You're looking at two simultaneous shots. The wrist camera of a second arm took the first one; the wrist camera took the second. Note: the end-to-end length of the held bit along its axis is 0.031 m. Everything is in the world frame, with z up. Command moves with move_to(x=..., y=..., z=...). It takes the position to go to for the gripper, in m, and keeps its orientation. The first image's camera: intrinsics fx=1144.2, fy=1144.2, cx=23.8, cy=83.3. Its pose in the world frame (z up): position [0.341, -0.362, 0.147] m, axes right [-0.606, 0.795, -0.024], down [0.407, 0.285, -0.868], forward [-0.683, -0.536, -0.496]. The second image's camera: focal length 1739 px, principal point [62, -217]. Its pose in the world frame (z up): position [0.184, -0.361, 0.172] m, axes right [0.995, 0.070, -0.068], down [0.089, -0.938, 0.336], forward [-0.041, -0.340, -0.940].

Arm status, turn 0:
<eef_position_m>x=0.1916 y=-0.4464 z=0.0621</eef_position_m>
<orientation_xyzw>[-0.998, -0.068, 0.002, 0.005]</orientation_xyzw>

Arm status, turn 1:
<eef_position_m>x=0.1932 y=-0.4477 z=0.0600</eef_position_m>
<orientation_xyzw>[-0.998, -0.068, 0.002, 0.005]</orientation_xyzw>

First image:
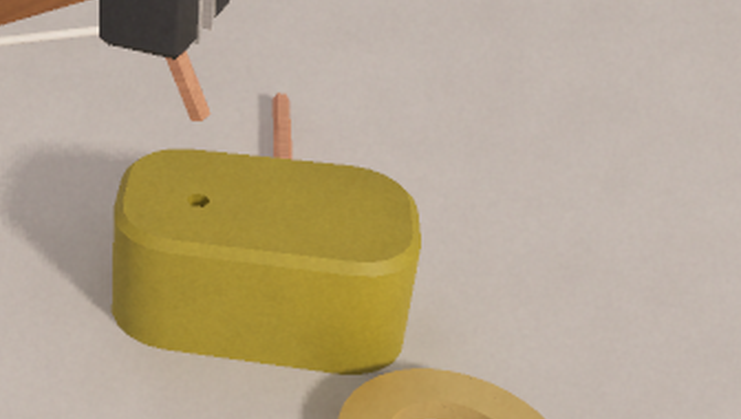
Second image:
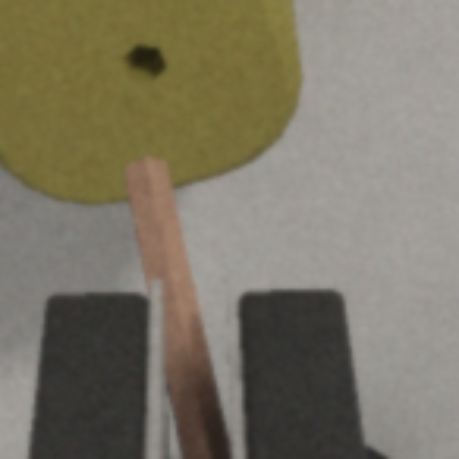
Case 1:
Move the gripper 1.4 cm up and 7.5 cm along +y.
move_to(x=0.1932, y=-0.3727, z=0.0740)
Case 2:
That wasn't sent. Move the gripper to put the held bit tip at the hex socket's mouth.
move_to(x=0.1927, y=-0.4474, z=0.0418)
